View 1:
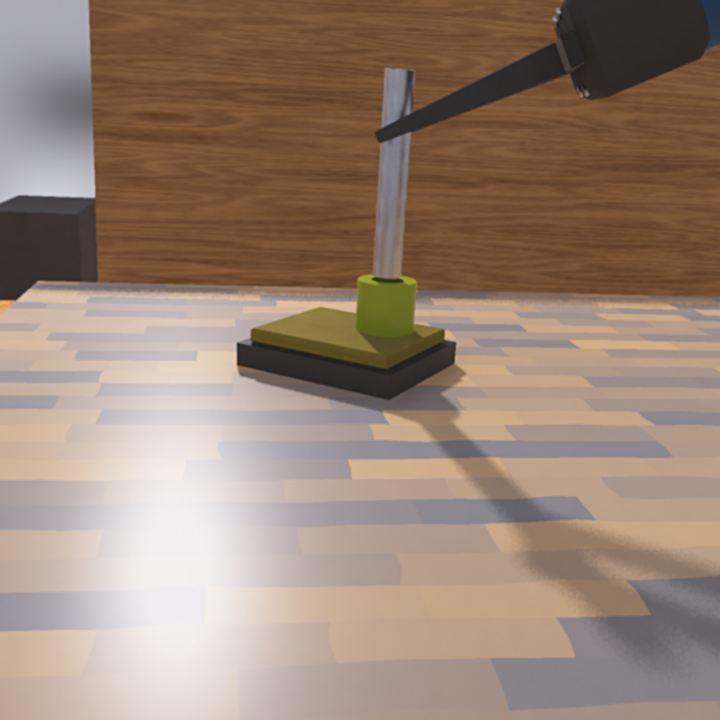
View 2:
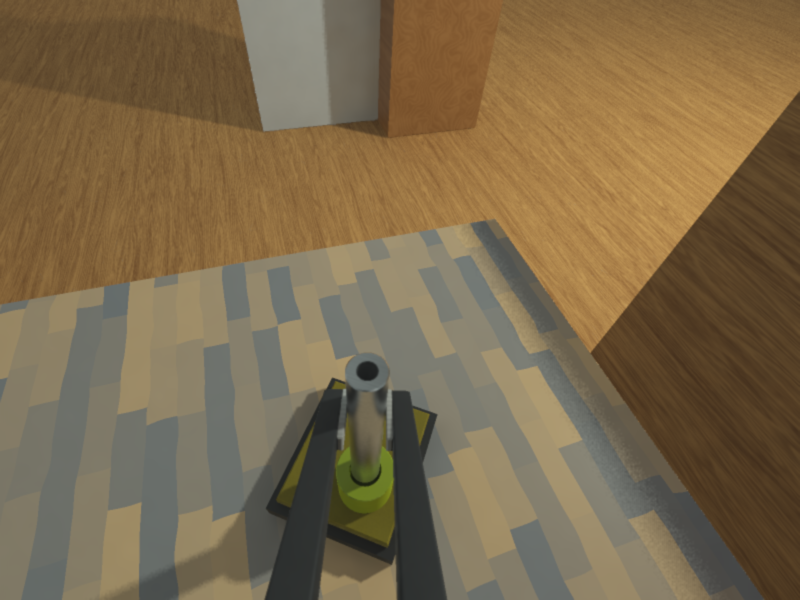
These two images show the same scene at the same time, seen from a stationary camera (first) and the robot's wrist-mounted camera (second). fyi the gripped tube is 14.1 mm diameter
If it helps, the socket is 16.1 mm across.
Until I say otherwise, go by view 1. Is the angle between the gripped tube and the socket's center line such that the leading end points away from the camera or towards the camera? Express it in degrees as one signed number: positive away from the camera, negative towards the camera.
0

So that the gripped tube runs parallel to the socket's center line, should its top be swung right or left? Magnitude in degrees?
0°
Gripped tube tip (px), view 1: (386, 275)
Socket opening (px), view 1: (387, 279)
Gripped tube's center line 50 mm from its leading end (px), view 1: (393, 171)
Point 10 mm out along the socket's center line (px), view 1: (388, 259)
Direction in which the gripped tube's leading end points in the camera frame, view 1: [-0.06, 0.96, 0.28]
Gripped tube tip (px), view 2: (365, 467)
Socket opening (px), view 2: (365, 469)
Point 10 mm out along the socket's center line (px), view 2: (365, 463)
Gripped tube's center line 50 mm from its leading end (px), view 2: (366, 428)
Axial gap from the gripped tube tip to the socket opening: 2 mm
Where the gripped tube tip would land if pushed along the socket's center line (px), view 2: (365, 468)
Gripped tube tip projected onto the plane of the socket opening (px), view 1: (386, 279)
